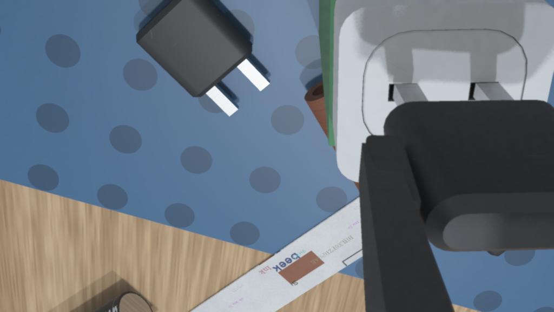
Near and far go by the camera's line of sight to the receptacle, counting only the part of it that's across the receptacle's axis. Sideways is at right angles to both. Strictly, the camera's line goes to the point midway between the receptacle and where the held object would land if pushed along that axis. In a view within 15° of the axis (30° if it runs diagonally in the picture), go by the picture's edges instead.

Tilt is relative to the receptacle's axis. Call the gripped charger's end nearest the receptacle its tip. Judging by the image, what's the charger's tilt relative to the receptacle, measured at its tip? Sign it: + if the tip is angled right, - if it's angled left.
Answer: -4°
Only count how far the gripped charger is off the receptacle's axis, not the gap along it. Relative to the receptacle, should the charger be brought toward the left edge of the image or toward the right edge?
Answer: It should be brought toward the left edge.
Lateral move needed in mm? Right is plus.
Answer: -0.9 mm
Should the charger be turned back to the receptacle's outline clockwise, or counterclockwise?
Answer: counterclockwise
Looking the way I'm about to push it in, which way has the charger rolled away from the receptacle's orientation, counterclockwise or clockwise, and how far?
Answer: Clockwise, 2°.
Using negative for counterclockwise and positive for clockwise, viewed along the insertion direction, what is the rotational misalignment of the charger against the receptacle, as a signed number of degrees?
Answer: +2°
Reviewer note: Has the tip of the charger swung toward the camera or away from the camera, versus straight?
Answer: The tip has swung 2° toward the camera.
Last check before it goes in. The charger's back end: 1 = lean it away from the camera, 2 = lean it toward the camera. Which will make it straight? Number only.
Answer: 2
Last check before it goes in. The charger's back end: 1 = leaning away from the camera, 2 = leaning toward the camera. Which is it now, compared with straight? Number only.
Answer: 1
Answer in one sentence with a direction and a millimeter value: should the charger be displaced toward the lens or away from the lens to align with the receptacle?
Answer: It should be displaced 1.5 mm away from the lens.
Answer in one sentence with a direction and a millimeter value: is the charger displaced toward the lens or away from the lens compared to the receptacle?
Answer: It is displaced 1.5 mm toward the lens.
